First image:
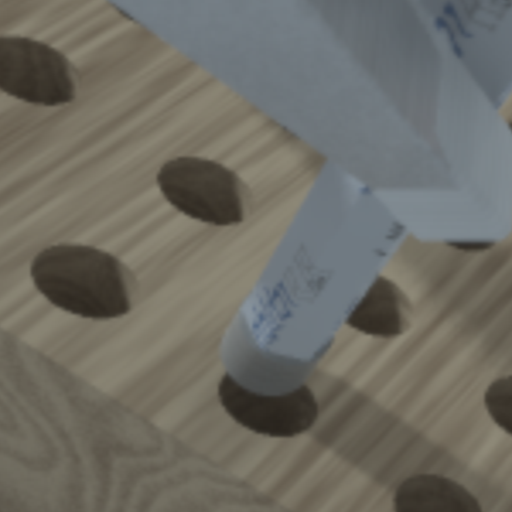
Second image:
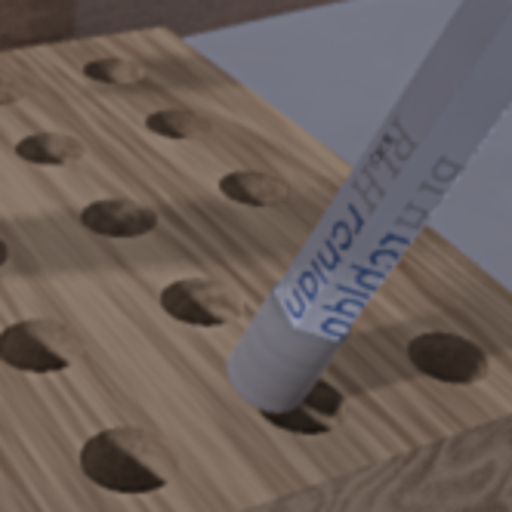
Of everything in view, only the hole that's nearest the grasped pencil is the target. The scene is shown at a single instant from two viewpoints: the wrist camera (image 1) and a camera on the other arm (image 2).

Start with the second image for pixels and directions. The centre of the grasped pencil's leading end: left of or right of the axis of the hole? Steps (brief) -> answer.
Leading end at (262, 382), hole at (302, 404)
Gap along the axis ≈ 1.5 mm
Pushed straight in, it lands at (261, 393)
Its miss has a component of 42.3 px left
Scale that way ≈ 8.59 px/mm
Offset = 42.3 / 8.59 = 4.9 mm
=> Left

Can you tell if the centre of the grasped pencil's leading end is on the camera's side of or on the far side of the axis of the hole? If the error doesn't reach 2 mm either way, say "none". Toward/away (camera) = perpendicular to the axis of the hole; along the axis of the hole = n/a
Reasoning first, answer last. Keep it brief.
The second image: leading end at (262, 382), hole at (302, 404)
The first image: leading end at (265, 358), hole at (268, 399)
Let g be the gap along the axis, d the offset away from the second image's camera, and s the offset to the right in the second image
s ≈ -4.9 mm
In the second image it looks 1.6 mm out along the axis: 0.79 g + 0.62 d + 0.01 s = 1.6
In the first image it looks -2.2 mm across the axis (right is positive): 0.82 d + 0.58 s = -2.2
Solving: g = 1.5 mm, d = 0.8 mm
=> none

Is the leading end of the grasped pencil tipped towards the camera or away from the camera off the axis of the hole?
Away
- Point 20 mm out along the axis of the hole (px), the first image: (317, 295)
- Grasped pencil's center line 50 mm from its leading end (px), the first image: (367, 201)
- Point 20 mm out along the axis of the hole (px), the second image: (328, 259)
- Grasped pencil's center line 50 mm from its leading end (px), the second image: (485, 58)
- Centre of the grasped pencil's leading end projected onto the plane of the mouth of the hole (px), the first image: (261, 366)
